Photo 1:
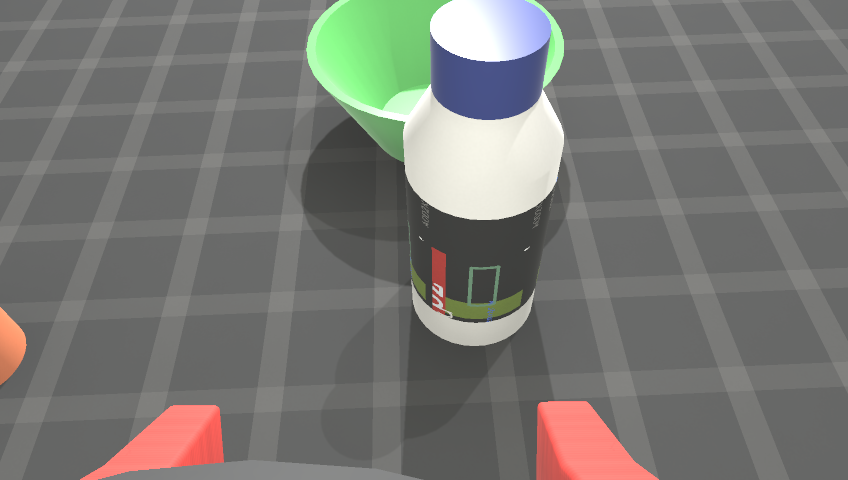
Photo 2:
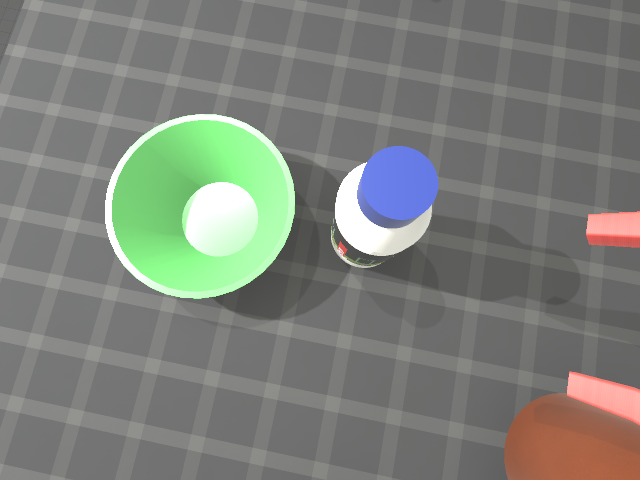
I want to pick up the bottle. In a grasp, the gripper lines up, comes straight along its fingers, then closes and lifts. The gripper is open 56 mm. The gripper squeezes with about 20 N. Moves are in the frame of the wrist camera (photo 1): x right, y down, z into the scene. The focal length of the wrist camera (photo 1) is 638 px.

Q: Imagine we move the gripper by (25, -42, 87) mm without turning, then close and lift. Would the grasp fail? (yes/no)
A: no

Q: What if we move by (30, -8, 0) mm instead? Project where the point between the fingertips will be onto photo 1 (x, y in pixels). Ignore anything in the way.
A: (545, 403)

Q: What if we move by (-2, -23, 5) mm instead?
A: (370, 315)
